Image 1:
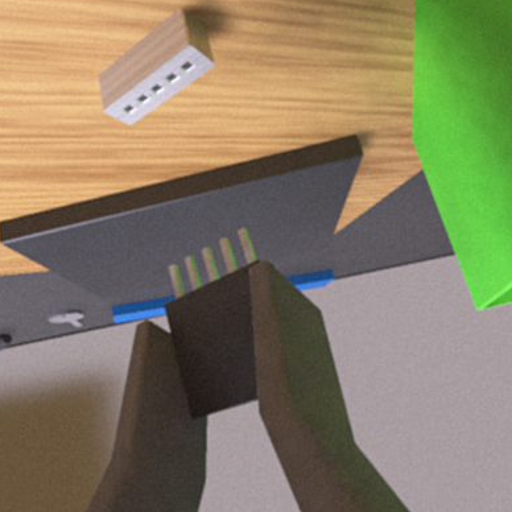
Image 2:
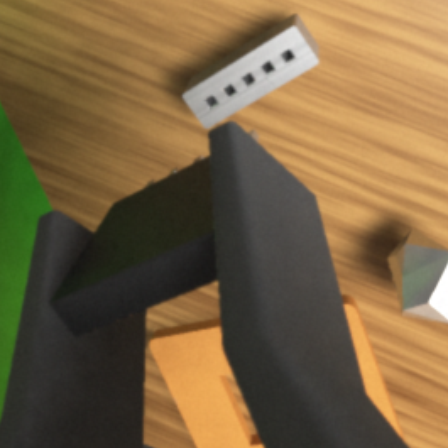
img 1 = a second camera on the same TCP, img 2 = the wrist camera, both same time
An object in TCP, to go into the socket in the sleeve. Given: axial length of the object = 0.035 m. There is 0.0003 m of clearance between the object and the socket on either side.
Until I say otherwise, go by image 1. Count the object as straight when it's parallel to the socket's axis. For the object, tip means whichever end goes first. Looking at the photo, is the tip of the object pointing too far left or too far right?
It's pointing too far left.

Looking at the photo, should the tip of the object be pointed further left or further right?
It should be pointed further right.

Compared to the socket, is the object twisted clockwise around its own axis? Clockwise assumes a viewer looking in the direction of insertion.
Yes

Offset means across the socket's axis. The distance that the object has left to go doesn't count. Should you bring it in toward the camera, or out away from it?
In toward the camera

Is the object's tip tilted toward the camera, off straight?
No.

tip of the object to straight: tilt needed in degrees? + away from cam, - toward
-2°
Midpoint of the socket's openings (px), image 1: (157, 89)
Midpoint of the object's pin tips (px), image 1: (205, 248)
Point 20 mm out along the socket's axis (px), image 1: (170, 158)
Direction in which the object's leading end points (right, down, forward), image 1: [-0.27, -0.91, 0.31]
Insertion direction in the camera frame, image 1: [-0.20, -0.93, 0.29]
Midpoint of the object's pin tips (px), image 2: (201, 160)
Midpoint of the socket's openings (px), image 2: (248, 79)
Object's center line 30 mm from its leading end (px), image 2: (149, 267)
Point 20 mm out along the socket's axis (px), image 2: (238, 113)
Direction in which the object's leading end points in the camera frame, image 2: [0.27, -0.41, 0.87]
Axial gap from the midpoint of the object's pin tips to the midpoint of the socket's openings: 44 mm
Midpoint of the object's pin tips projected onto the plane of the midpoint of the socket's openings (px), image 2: (231, 74)
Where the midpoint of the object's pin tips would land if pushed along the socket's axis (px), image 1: (172, 89)
